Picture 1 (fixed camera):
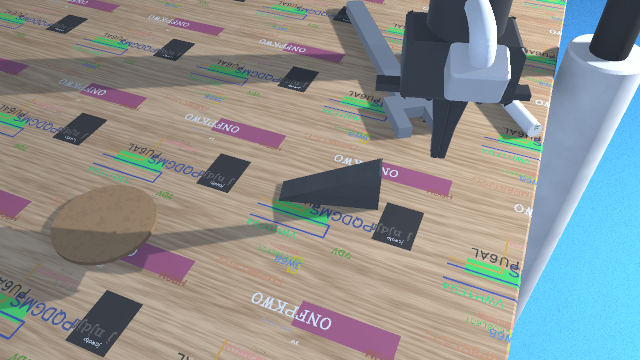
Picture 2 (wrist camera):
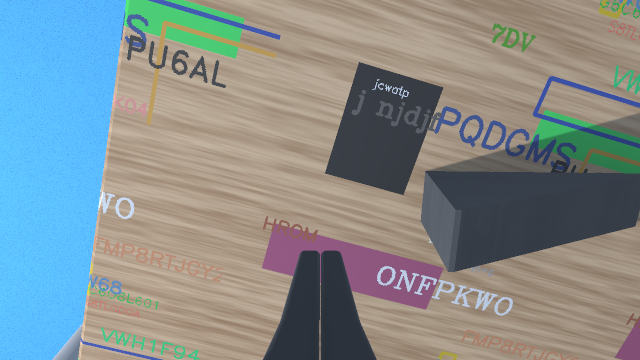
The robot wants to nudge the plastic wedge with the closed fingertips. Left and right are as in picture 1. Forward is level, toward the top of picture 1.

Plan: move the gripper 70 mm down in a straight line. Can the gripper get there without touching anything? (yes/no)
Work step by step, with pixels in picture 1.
Path of the gripper's tip: [437, 154] to [424, 213]
Height above the table: 63 mm to -7 mm
After 64 mm, a finger hits the table at [425, 210].
Answer: no
